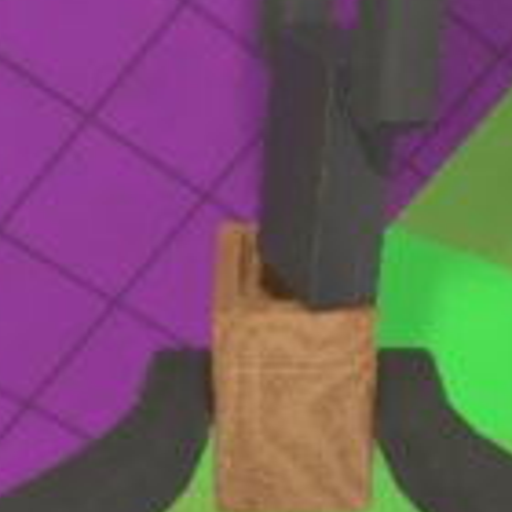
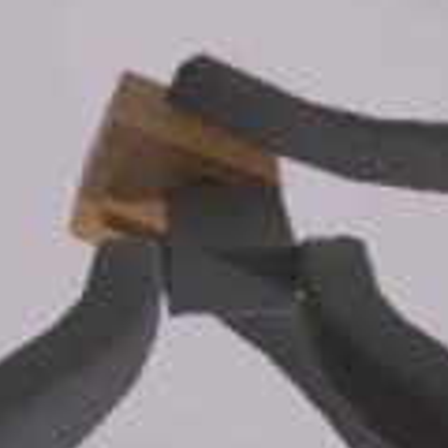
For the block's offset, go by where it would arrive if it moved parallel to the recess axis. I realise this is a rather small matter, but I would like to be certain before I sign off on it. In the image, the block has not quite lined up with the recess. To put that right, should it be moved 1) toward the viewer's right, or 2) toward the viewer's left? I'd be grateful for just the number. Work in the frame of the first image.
2
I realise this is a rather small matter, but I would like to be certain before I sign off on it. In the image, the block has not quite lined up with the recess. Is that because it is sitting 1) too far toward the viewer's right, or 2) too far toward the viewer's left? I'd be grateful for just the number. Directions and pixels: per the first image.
1
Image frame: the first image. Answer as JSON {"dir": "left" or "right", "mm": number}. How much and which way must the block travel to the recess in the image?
{"dir": "left", "mm": 2}
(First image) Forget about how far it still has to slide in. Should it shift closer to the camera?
No
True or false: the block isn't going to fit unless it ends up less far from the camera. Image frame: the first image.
False
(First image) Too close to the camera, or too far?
Too close.
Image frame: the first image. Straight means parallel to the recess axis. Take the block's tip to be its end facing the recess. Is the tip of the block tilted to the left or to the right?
The tip is tilted to the left.
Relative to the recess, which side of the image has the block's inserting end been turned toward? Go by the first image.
Left
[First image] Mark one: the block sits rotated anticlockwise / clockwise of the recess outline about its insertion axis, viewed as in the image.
anticlockwise
